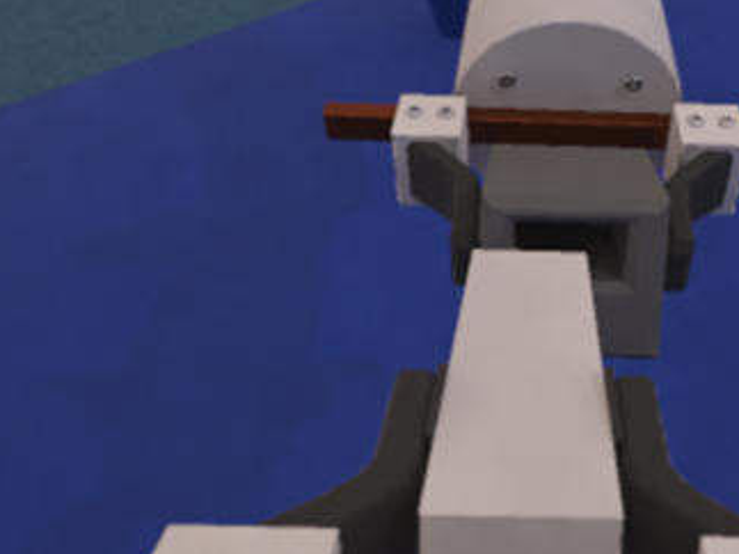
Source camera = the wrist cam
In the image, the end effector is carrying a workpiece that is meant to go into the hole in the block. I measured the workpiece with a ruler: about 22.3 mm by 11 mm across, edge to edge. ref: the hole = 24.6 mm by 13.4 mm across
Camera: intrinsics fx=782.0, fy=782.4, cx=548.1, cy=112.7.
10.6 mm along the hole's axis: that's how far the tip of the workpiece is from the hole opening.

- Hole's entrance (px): (570, 255)
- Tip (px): (528, 276)
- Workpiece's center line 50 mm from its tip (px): (523, 434)
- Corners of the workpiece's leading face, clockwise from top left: (473, 249), (585, 252), (583, 303), (472, 300)
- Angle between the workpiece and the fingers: 6 degrees
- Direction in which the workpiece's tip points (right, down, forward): [-0.01, -0.23, 0.97]
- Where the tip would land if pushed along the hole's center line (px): (529, 255)
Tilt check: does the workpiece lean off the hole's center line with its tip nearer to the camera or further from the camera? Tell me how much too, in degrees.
0 degrees
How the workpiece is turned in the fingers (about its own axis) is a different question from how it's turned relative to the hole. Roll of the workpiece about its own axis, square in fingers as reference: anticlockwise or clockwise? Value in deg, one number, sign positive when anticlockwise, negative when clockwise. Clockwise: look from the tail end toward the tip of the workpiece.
0
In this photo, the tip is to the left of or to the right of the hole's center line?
Left
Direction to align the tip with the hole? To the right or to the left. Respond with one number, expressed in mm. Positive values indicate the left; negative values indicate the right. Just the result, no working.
-8.7
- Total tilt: 0 degrees
